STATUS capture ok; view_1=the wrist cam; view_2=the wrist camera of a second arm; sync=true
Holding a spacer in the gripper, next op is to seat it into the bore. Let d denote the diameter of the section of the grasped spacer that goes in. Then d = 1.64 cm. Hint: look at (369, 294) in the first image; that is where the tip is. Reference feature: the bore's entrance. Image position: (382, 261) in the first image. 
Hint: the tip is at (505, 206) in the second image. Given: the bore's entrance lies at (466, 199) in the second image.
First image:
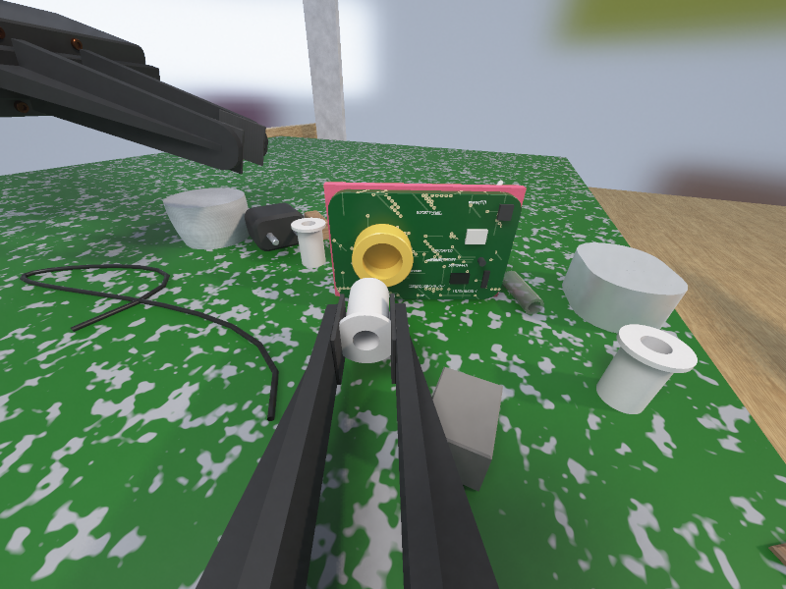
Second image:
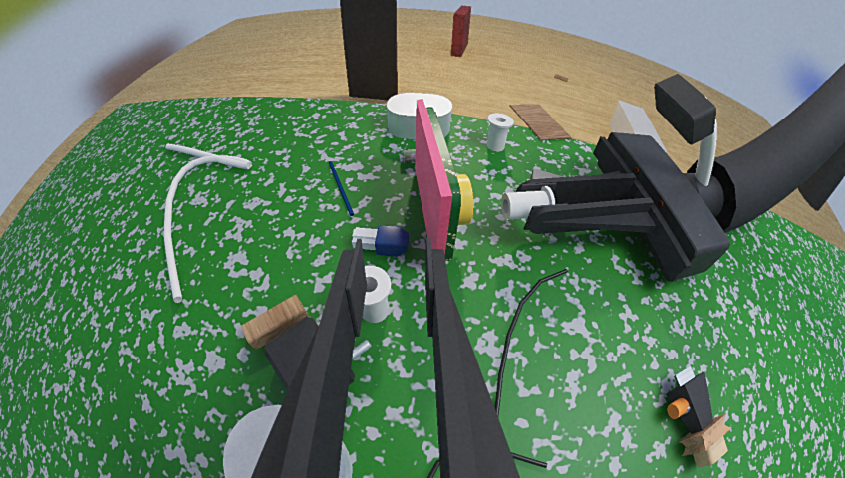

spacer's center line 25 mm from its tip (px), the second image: (542, 204)
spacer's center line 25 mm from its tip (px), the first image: (366, 333)
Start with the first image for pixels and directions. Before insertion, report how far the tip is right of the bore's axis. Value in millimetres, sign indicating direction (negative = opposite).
-5.2
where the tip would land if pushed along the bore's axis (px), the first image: (371, 267)
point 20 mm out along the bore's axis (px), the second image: (498, 197)
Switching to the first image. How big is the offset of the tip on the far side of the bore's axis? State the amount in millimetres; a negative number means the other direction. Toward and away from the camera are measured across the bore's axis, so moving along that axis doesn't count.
3.2
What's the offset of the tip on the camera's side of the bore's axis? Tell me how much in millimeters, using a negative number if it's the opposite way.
-3.2
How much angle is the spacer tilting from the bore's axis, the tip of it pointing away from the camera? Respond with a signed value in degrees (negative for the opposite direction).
-0.1
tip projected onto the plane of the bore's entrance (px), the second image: (468, 209)
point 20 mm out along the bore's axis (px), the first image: (382, 283)
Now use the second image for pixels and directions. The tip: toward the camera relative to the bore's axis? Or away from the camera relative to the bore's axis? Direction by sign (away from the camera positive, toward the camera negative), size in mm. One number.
-1.6
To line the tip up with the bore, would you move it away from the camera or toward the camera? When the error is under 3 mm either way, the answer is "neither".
neither
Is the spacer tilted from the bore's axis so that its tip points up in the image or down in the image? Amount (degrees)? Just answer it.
0.0°
